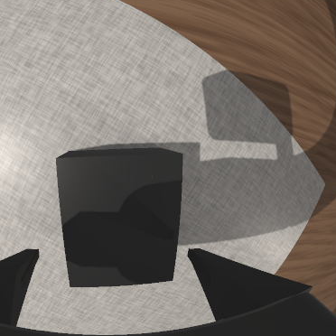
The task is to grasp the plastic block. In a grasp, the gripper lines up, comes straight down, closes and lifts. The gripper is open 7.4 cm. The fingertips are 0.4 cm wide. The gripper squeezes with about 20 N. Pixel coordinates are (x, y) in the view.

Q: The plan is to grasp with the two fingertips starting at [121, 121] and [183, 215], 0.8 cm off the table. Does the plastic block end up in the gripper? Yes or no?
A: No
